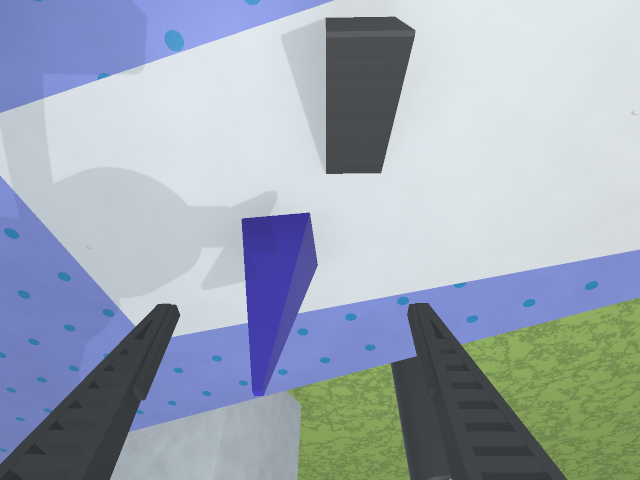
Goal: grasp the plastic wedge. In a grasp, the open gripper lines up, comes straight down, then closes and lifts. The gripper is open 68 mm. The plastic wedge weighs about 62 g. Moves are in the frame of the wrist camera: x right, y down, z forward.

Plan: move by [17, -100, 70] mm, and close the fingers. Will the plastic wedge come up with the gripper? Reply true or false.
true
